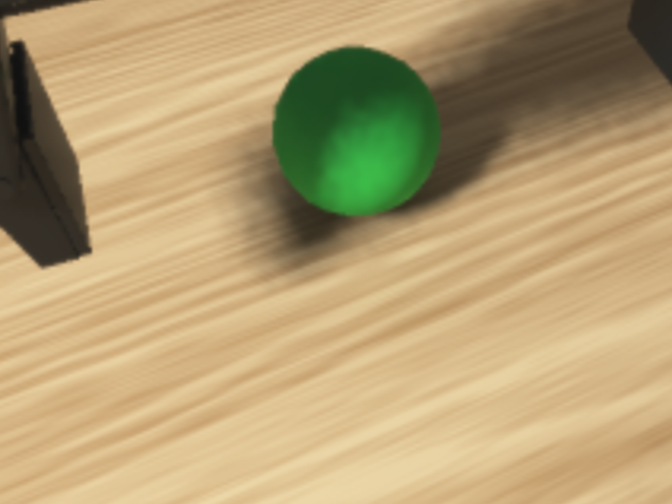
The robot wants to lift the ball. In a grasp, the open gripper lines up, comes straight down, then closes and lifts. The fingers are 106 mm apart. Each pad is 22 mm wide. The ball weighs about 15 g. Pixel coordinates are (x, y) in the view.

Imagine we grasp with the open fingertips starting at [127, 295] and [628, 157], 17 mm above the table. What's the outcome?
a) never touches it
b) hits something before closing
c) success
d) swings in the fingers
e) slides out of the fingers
e
